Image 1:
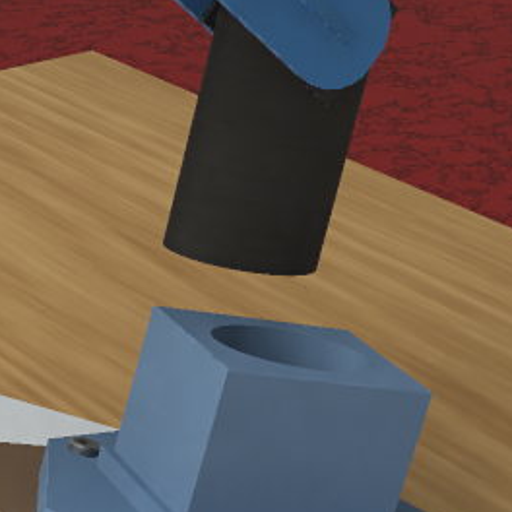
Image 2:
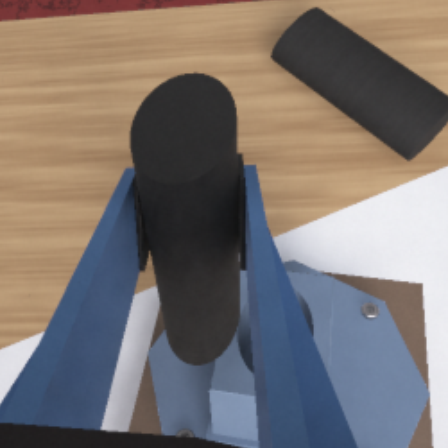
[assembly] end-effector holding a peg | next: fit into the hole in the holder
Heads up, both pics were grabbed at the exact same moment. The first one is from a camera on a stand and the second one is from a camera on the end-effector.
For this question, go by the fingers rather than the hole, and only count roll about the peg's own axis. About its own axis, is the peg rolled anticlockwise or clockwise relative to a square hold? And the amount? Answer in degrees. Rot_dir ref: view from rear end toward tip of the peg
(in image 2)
9° clockwise

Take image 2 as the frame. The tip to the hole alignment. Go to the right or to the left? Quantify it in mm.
21.7 mm right

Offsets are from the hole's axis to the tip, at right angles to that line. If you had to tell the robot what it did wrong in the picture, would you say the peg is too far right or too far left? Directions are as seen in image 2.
I'd say it's too far left.

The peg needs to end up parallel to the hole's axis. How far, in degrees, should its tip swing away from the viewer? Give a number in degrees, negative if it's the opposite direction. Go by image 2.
-2

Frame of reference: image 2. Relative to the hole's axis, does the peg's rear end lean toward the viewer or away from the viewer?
toward
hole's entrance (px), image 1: [292, 348]
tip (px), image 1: [240, 256]
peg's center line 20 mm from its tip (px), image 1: [265, 159]
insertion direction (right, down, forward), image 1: [-0.26, 0.92, 0.29]
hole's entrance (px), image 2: [275, 329]
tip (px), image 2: [202, 312]
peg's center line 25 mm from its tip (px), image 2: [198, 265]
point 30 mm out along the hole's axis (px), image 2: [279, 272]
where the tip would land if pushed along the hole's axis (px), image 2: [204, 332]
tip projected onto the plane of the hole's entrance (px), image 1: [226, 307]

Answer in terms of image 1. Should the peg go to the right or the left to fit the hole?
It should go to the right.
